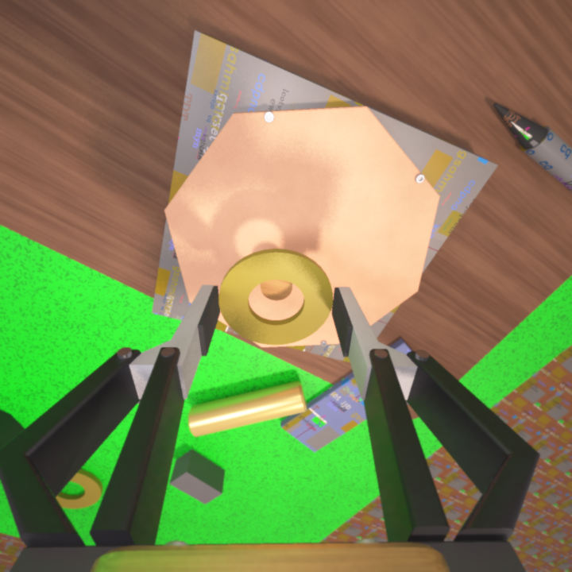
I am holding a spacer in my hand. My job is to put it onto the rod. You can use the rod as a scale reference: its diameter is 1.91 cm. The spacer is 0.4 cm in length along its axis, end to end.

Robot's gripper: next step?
It's lined up and straight, so push it straight on.
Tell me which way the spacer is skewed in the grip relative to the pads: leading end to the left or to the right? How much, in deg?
Unclear from this view: probably between 17° left and 13° right. I'd look again from closer, or from another side.
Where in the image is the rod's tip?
[276, 287]
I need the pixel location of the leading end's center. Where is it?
[276, 298]
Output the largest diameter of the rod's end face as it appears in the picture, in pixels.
32 px
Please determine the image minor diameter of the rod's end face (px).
26 px
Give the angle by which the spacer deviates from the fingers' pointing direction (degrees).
5°
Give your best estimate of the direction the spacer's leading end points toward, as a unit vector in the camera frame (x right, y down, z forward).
[-0.04, -0.55, 0.84]
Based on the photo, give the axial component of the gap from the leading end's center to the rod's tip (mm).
16.8 mm
